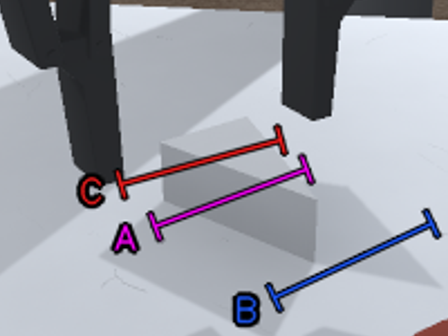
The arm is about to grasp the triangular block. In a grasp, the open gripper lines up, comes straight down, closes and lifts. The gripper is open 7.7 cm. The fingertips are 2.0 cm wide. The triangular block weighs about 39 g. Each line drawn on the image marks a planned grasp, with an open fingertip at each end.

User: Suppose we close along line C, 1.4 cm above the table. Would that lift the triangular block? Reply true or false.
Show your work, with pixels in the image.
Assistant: Open fingertips: (121, 184) and (280, 140)
Way in: clear.
The fingers overlap it by 1.4 cm from their tips.
Width at the pads: 4.2 cm
Once gripped, the pads press on it head-on.
Weight: about 39 g
Center of mass: (238, 180), 2.1 cm horizontally from the middle of where it's gripped
The pads can hold that.
Answer: true
